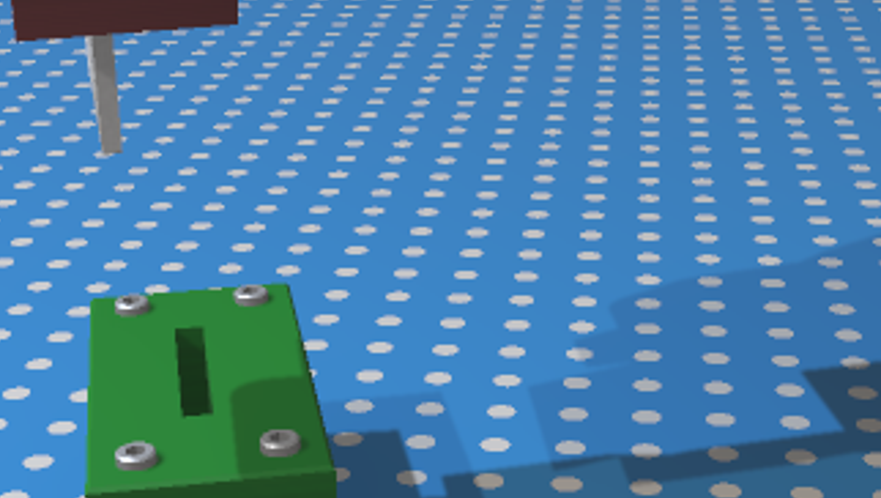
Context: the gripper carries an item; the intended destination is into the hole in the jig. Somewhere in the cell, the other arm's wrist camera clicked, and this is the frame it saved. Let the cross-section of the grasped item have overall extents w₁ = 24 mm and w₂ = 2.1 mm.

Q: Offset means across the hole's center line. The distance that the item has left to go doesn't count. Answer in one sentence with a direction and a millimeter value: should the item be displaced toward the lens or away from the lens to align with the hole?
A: It should be displaced 3 mm away from the lens.
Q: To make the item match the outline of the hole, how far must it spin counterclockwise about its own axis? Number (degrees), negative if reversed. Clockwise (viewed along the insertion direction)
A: -3.6
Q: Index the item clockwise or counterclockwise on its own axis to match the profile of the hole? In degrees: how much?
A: 3.6° clockwise
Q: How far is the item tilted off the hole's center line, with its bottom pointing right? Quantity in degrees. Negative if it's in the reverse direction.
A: -0.4
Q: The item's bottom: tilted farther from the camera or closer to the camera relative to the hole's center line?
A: Farther
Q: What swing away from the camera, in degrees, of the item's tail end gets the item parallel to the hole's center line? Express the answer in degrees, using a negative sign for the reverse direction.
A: 9.1
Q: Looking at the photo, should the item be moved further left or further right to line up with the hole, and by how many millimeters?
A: Further right, 8 mm
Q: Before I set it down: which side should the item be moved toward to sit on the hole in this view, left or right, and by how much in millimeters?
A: Right, 8 millimeters
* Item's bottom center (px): [104, 106]
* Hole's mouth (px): [193, 369]
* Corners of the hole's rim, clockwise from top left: [174, 328], [203, 326], [214, 414], [181, 417]
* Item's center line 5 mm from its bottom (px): [100, 65]
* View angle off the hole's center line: 65.3°
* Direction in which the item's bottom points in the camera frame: [-0.01, 0.86, 0.52]
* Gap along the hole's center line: 34 mm
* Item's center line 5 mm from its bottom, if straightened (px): [100, 63]
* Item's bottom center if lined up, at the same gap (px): [171, 94]
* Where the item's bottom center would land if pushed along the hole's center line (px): [130, 385]
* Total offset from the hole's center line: 8 mm
